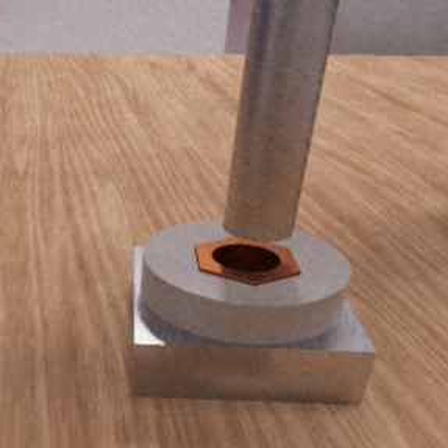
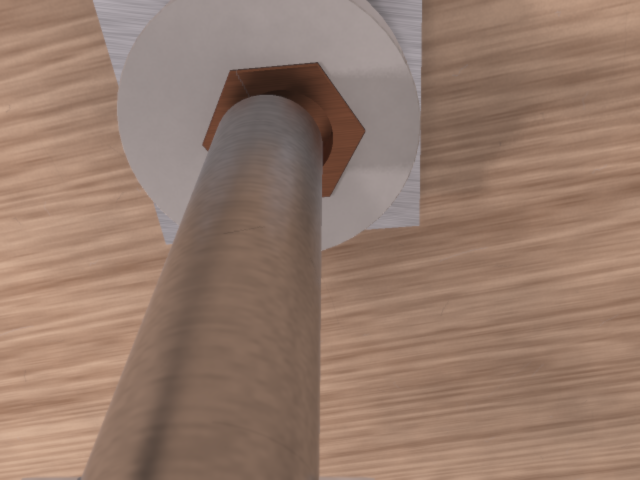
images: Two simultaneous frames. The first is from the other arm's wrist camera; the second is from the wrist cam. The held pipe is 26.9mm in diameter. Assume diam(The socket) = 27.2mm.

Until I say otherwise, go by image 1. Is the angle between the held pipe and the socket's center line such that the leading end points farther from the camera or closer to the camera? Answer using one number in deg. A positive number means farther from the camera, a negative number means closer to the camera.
0
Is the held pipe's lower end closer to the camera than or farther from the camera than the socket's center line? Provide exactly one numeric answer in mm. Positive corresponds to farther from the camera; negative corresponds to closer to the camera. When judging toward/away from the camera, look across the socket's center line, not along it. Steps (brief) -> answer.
Image 1: leading end at (257, 228), socket at (245, 257)
Image 2: leading end at (269, 146), socket at (283, 138)
Let g be the gap along the axis, d the offset away from image 1's camera, and s the offset to the right in image 1
s ≈ 2.6 mm
In image 1 it looks 11.4 mm out along the axis: 0.92 g + 0.4 d = 11.4
In image 2 it looks -3.2 mm across the axis (right is positive): -1.0 d - 0.03 s = -3.2
Solving: g = 11.0 mm, d = 3.1 mm
Final answer: 3.1
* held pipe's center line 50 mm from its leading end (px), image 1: (280, 90)
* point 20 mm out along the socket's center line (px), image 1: (253, 208)
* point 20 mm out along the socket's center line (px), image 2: (278, 173)
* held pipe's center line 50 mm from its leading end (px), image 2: (246, 267)
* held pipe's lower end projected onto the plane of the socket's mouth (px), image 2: (272, 128)
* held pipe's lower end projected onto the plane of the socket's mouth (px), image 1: (253, 255)
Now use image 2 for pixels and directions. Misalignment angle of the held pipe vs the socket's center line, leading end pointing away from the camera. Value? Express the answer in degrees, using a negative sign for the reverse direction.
0
